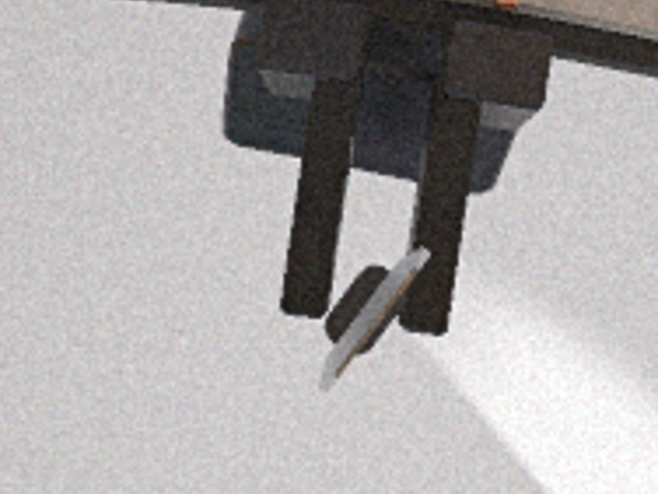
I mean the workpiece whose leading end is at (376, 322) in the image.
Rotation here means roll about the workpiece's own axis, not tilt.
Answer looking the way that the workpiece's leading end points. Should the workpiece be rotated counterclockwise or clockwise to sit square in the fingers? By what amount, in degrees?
29 degrees clockwise

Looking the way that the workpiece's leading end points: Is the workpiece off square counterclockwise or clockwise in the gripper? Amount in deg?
29 degrees counterclockwise

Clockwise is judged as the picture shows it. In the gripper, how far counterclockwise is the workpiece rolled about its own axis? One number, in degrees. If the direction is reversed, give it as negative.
-29

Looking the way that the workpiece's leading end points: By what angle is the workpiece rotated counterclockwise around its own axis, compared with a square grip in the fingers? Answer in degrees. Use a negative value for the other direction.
29
